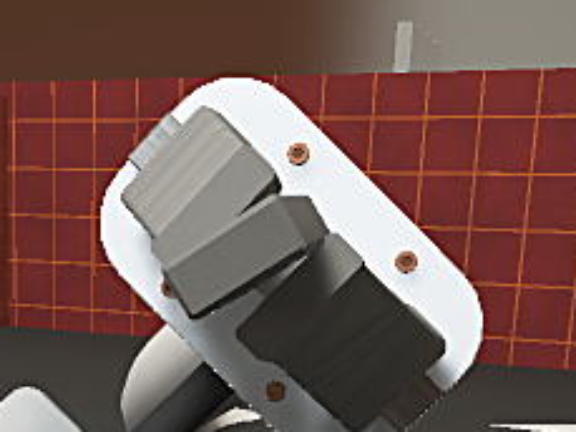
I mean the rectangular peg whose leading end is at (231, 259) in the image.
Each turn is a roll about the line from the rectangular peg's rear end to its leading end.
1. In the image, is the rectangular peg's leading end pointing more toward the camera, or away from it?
toward
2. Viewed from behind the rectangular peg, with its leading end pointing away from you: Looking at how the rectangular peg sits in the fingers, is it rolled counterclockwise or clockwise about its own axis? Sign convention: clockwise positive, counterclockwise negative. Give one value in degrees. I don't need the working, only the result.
-14.4
